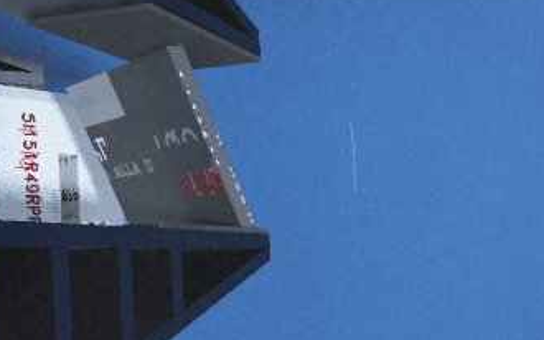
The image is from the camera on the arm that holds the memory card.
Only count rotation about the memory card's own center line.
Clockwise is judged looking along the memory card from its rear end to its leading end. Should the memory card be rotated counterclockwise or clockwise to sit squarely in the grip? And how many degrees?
23° clockwise
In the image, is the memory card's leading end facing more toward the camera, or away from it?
Away
